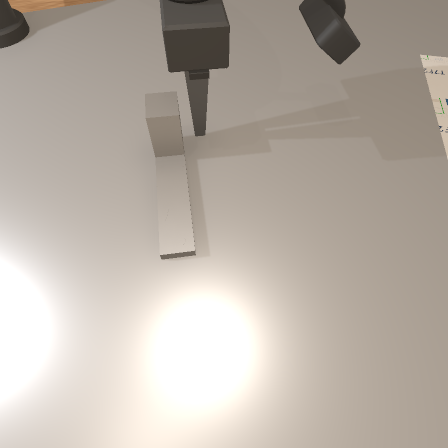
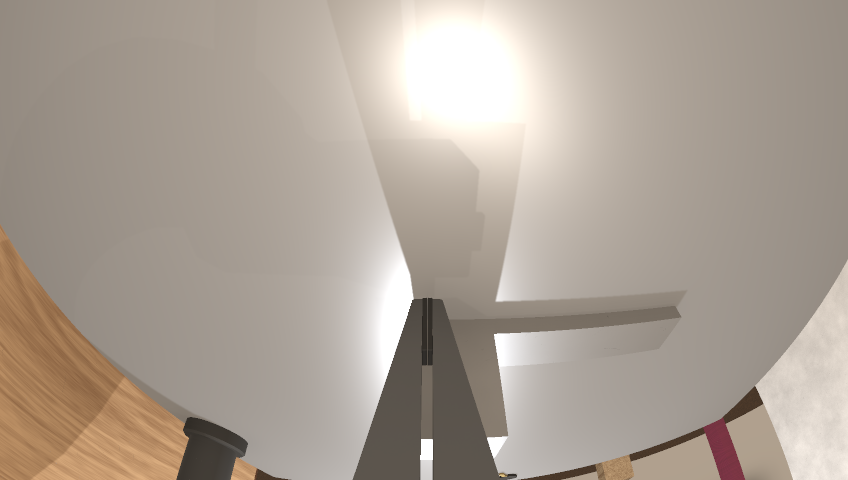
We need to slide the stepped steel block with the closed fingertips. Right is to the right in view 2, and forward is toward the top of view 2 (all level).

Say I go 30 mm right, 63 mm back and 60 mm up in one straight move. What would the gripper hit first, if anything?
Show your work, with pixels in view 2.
Path of the gripper's tip: (427, 306) to (485, 469)
Height above the table: 9 mm to 69 mm
After 19 mm, a finger hits the stepped steel block at (478, 438).
Answer: The stepped steel block
